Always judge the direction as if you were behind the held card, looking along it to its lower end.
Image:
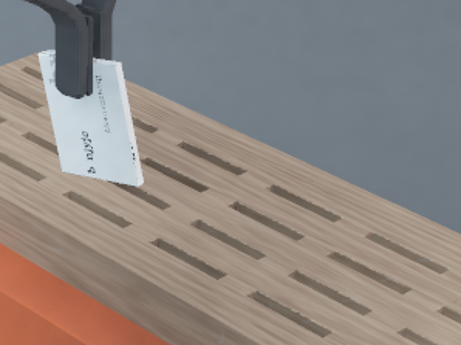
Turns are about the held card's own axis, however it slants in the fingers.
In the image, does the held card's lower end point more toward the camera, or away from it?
Away
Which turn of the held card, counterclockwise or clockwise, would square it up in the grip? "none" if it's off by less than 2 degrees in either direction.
Counterclockwise
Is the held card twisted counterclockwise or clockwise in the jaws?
Clockwise
